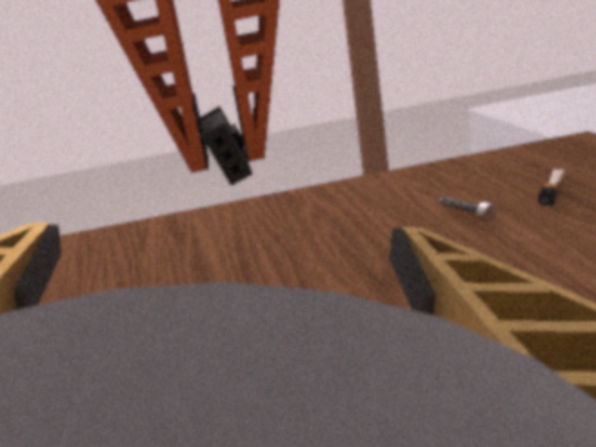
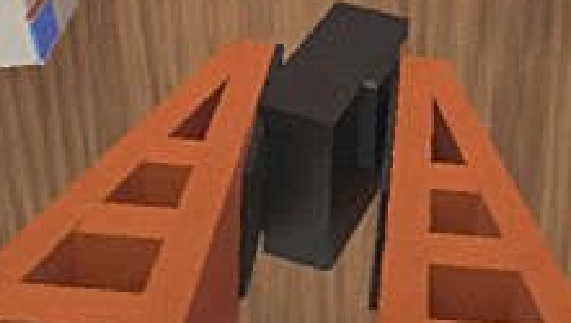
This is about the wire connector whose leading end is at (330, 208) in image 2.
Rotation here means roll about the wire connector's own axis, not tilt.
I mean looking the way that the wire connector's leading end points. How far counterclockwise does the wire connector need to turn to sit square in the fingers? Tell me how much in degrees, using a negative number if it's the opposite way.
18
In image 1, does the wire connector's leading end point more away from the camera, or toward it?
Toward
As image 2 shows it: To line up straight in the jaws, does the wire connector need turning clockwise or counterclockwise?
Counterclockwise
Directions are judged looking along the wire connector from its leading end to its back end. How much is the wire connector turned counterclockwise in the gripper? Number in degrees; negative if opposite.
18
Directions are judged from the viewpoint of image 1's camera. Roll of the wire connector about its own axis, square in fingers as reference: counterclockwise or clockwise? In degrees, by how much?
18° counterclockwise
